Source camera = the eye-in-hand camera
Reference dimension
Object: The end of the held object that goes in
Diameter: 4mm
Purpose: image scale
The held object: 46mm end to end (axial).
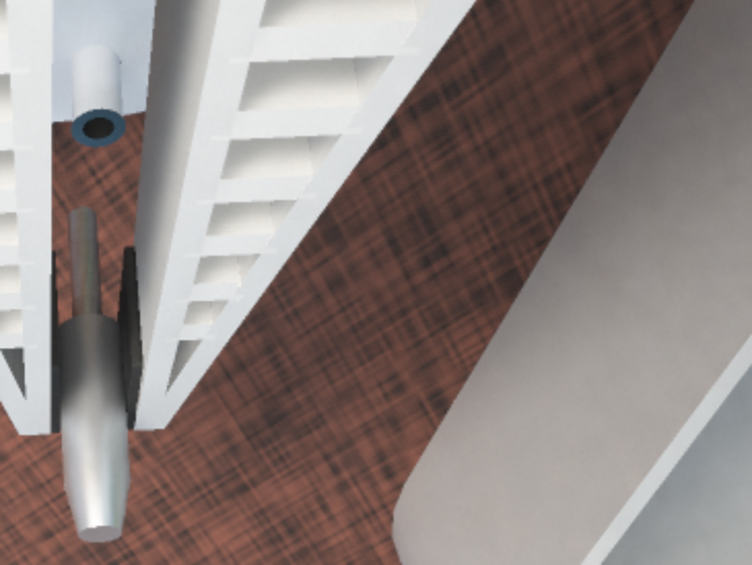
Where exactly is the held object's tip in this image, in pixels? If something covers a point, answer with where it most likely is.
x=81, y=213

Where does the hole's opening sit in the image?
x=98, y=128

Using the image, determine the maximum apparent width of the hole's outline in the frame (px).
32 px

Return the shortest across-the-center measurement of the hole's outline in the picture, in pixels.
21 px

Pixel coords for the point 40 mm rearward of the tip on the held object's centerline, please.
x=97, y=486

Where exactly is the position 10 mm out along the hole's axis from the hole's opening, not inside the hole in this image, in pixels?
x=102, y=194

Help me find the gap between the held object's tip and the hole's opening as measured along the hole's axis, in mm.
11.8 mm

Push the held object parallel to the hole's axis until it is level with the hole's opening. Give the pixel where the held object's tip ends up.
x=77, y=135

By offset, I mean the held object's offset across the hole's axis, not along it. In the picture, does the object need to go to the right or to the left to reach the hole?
It needs to go to the right.

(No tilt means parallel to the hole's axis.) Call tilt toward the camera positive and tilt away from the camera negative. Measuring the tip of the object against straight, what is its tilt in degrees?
-3°

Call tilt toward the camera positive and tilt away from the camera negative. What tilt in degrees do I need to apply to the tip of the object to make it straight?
+3°

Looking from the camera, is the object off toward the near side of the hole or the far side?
Far side

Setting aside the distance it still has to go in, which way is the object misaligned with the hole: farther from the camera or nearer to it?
Farther
